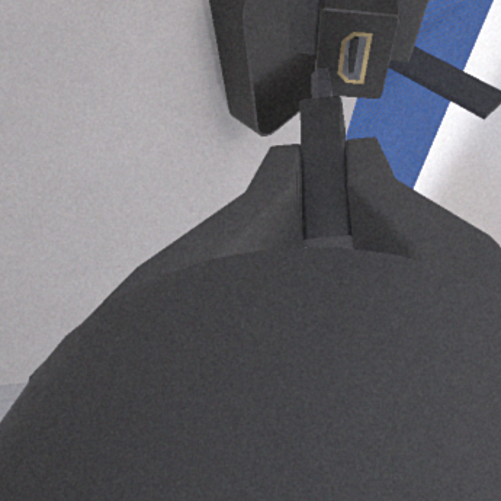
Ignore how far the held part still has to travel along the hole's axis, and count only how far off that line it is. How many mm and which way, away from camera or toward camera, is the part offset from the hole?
6 mm away from the camera.

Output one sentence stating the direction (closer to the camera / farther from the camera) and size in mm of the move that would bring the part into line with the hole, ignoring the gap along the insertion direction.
Move it 6 mm closer to the camera.

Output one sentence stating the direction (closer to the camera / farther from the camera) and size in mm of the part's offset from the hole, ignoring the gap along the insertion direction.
The part is 6 mm farther from the camera.

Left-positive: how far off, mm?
8 mm

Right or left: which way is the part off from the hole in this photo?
It's off to the left.

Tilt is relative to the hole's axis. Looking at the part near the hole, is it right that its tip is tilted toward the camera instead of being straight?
Yes

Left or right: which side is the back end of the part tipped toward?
Right

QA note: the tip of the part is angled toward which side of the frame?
Left

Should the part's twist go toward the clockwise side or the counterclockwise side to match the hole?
clockwise

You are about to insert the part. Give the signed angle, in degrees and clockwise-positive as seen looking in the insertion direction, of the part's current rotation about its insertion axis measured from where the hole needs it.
-10°

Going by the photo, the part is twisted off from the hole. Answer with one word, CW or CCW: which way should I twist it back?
CW
